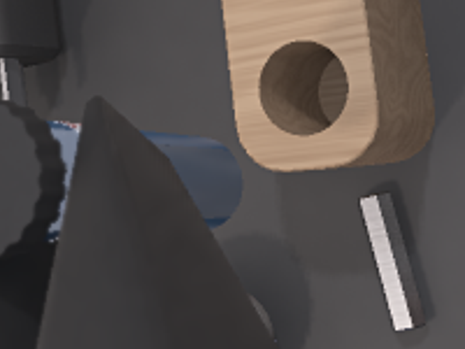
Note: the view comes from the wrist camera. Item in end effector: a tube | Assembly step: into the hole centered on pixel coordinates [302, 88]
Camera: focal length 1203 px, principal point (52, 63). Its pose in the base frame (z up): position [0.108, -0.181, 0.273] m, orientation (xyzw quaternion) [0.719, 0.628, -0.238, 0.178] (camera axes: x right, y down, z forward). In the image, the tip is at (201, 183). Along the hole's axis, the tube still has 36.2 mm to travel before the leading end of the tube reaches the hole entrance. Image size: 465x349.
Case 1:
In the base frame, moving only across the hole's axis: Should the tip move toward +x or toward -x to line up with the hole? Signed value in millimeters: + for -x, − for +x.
17.8

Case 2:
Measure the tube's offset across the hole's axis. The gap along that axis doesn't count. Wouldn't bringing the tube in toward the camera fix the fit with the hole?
Yes

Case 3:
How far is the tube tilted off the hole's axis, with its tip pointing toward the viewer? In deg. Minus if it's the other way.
-4
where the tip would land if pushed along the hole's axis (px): (281, 176)
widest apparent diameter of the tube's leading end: 84 px
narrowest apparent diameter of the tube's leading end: 77 px

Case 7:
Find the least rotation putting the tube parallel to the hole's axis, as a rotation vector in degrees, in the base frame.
[4, 2, 0]

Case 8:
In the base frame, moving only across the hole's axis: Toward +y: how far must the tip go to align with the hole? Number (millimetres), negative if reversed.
7.1
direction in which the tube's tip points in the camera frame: [0.51, 0.09, 0.86]
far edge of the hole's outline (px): (258, 89)

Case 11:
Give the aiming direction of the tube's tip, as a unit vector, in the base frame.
[0.04, -0.07, -1.00]
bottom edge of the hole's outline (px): (303, 135)

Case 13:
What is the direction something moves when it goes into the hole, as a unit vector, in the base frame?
[0.00, 0.00, -1.00]
